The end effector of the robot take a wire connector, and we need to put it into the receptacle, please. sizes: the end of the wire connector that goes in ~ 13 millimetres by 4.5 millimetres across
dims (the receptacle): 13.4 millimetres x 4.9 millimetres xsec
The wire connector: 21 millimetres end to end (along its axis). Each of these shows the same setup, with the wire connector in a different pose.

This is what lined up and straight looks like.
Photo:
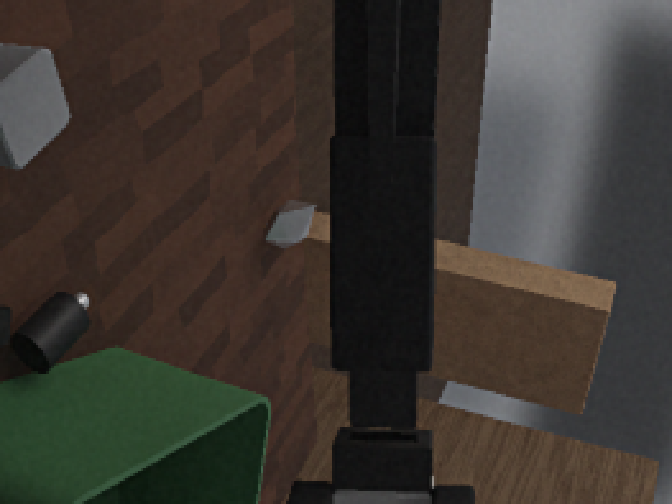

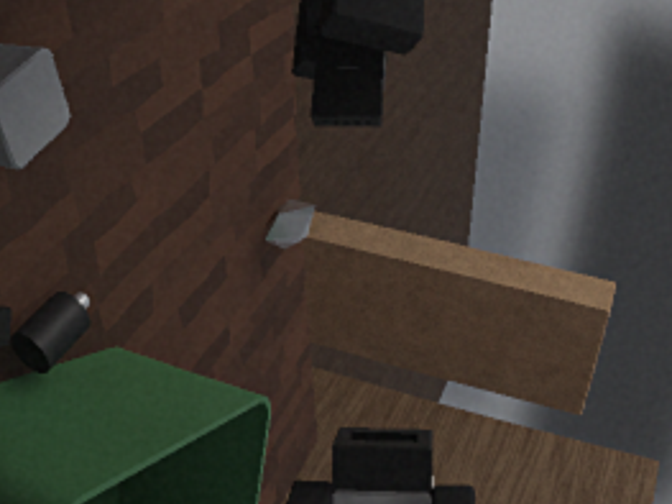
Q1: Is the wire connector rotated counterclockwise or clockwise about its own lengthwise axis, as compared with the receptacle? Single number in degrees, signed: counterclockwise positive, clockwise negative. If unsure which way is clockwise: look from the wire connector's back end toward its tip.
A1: +1
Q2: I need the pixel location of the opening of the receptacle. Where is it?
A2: (383,436)
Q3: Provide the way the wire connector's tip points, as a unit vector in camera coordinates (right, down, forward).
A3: [-0.02, 0.98, -0.19]

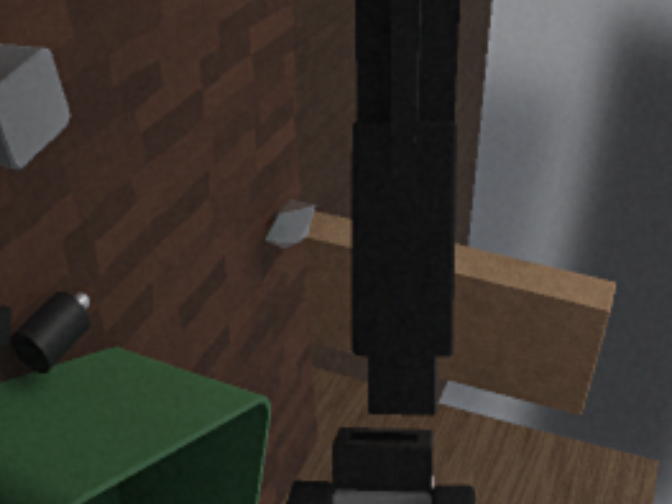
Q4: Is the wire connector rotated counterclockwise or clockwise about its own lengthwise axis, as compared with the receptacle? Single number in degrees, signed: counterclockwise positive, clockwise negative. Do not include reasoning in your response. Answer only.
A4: -4
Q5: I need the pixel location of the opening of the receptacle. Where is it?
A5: (383,436)
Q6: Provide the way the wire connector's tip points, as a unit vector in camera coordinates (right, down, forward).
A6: [-0.01, 1.00, 0.07]

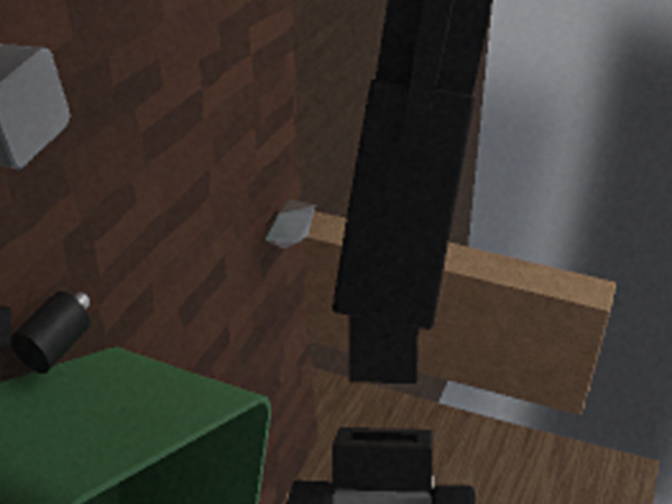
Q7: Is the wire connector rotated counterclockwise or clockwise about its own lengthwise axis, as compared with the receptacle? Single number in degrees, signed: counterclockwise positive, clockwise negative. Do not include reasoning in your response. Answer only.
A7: 0
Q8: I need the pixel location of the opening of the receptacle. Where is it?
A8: (383,436)
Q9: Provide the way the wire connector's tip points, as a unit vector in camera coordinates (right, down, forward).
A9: [-0.02, 0.98, 0.17]

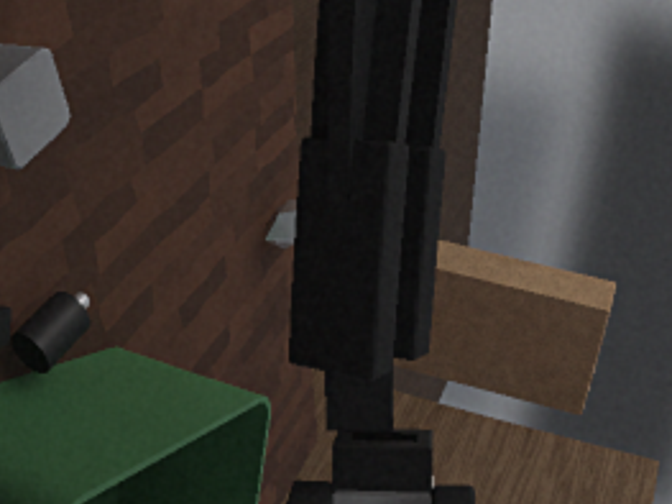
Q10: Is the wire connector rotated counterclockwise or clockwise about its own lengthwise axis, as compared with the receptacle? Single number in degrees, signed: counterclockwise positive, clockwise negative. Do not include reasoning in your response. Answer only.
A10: +3
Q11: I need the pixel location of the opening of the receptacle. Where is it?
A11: (383,436)
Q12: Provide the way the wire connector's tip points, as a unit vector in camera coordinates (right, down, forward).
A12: [0.00, 1.00, 0.08]

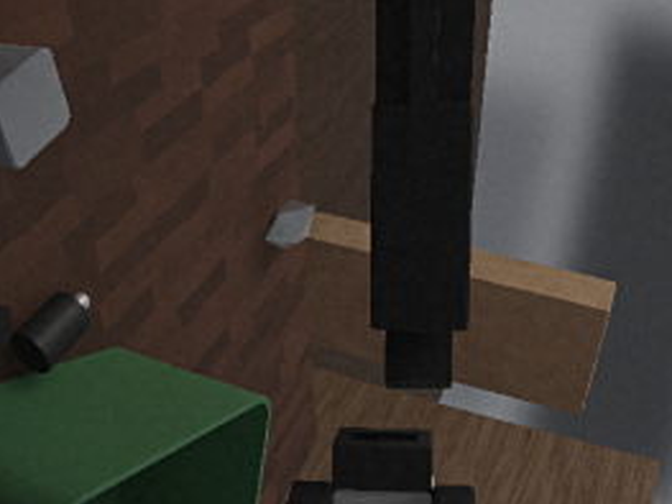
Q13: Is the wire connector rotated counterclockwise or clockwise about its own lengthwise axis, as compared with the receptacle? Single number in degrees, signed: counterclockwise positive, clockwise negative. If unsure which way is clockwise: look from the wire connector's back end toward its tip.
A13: 0
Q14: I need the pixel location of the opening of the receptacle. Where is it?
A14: (383,436)
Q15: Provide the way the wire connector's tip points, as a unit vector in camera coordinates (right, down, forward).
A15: [0.01, 0.92, -0.39]
